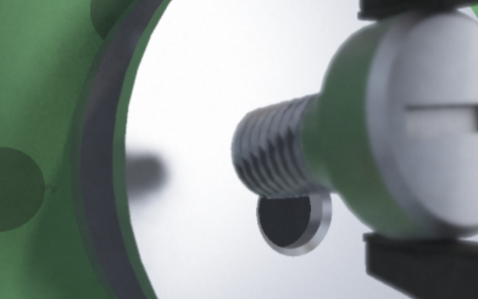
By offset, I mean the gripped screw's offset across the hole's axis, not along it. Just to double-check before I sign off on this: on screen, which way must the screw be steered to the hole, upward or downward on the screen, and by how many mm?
Downward, 8.1 mm

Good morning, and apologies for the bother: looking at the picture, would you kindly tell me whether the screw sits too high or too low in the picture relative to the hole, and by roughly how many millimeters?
Too high, by 8.1 mm

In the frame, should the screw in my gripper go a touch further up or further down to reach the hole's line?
down

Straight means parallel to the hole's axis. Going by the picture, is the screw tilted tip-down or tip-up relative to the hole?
tip-down

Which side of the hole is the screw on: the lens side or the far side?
the lens side

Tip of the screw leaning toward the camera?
Yes

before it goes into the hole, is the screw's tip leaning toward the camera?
yes

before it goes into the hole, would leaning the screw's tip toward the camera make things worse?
yes
